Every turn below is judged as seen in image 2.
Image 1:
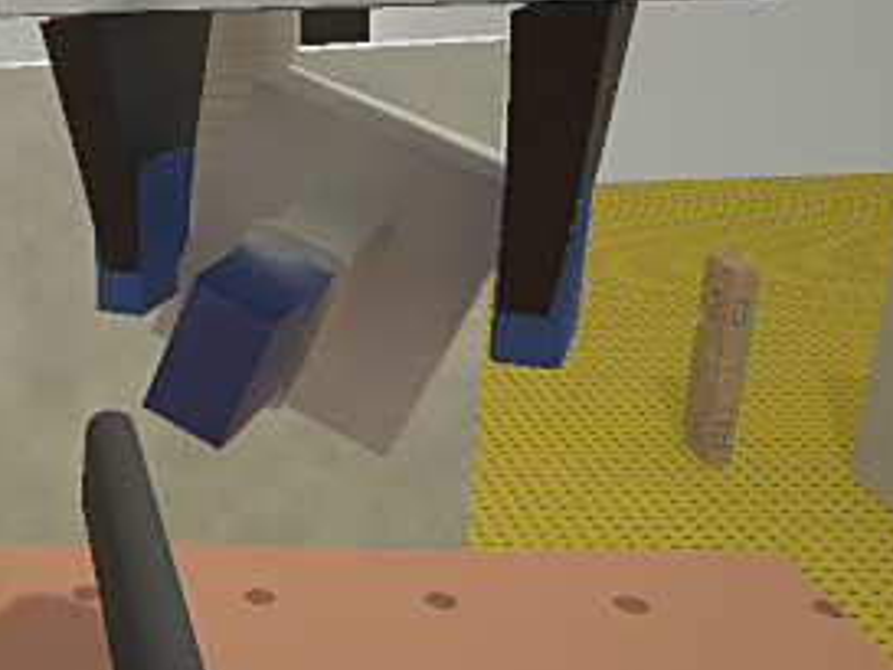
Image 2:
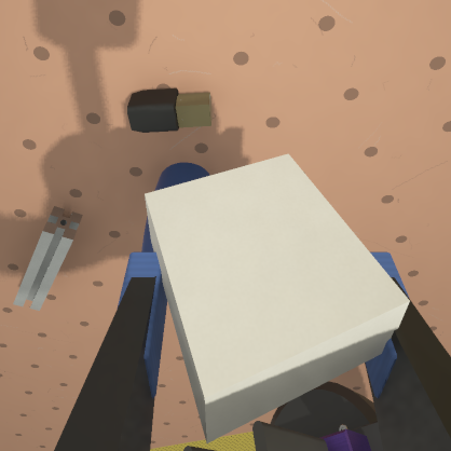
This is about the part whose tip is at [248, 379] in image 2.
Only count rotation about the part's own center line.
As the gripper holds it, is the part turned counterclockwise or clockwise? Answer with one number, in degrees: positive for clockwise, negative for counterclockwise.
-22
